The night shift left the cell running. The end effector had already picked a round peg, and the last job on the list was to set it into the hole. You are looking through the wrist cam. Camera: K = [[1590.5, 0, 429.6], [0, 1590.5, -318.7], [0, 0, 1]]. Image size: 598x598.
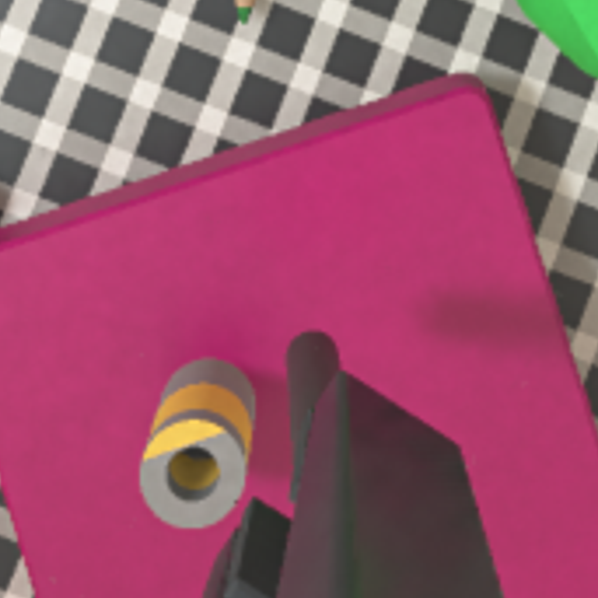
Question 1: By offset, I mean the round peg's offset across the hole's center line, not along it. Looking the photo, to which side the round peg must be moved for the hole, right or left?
Left
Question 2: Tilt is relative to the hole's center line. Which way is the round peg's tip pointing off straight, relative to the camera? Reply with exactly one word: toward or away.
away
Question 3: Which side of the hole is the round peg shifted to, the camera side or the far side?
The camera side, 20.5 mm.
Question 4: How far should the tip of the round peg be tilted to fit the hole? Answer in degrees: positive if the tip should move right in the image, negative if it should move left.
+3°
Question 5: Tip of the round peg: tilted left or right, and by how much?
Left by 3°
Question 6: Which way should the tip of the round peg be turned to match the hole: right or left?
Right
